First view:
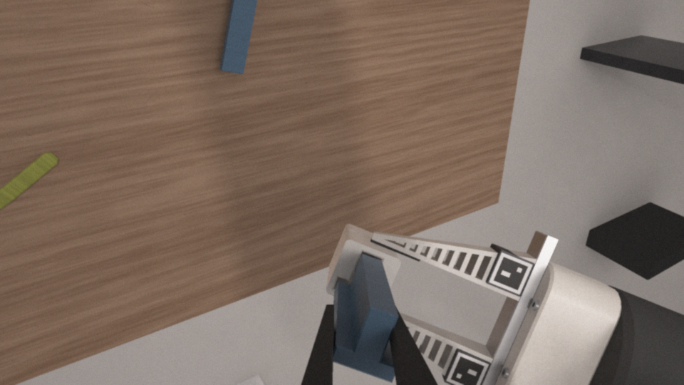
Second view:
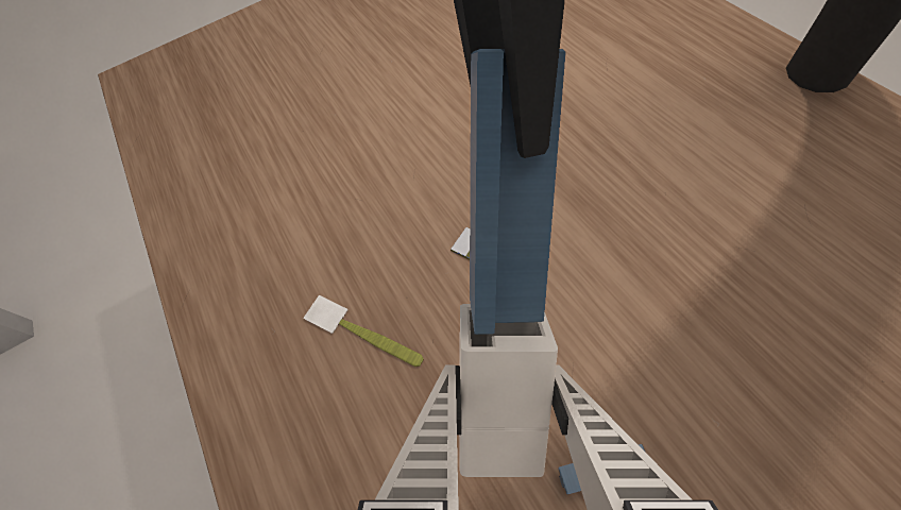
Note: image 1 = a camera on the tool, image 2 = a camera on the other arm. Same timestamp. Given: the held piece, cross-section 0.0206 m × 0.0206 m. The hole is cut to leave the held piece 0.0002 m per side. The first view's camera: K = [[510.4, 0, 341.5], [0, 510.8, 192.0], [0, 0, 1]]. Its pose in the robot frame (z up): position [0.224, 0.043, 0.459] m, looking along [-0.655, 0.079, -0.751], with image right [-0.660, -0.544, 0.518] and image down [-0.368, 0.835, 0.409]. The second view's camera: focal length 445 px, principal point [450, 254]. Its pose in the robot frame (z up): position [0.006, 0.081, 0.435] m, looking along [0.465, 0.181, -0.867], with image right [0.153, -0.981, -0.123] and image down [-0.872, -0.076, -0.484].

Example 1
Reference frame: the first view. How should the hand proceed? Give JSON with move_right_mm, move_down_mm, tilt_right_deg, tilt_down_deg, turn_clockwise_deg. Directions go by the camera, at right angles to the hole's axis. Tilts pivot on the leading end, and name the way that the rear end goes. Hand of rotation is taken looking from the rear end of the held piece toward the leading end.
{"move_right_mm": 0.0, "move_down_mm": 0.2, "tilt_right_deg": 0, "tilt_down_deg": -1, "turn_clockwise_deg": 2}

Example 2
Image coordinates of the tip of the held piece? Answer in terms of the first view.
[363, 278]

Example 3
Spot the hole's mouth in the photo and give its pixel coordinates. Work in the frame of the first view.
[363, 276]

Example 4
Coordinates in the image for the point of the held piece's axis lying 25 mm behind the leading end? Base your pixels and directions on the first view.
[366, 295]

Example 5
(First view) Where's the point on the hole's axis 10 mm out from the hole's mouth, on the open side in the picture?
[364, 282]

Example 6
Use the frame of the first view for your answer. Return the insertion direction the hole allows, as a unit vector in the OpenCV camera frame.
[0.01, -0.09, 1.00]

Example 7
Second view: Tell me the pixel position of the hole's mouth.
[505, 325]

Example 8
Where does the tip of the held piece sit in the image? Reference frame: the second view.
[506, 315]

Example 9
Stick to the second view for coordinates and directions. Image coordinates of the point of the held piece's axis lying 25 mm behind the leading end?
[509, 237]

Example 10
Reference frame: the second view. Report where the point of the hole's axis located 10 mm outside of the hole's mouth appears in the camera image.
[506, 296]

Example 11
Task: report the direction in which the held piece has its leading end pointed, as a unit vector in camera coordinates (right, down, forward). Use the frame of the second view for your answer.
[0.01, 0.92, 0.39]

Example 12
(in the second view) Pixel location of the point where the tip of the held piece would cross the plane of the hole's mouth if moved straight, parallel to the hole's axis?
[505, 325]

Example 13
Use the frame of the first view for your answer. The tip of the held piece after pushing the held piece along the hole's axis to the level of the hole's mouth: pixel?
[363, 276]
